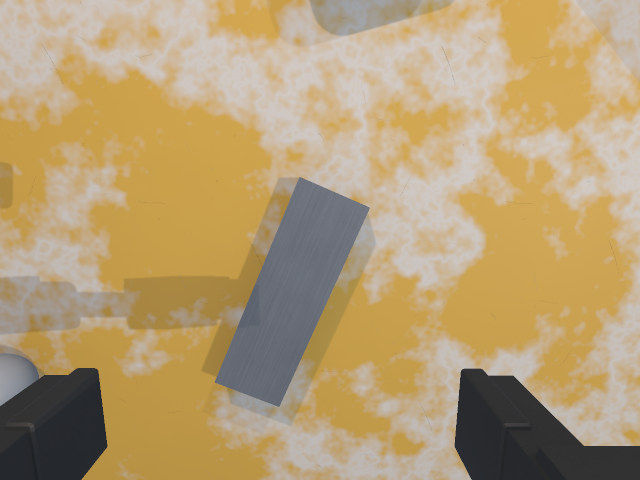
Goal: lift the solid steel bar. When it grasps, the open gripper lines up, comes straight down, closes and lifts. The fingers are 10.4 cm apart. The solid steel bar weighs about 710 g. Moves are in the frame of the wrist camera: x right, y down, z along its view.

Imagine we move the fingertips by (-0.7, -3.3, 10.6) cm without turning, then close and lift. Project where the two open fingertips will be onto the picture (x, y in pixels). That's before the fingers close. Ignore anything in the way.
(205, 266) and (374, 267)

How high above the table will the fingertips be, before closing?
0.6 cm

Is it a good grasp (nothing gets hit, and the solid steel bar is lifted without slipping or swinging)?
No
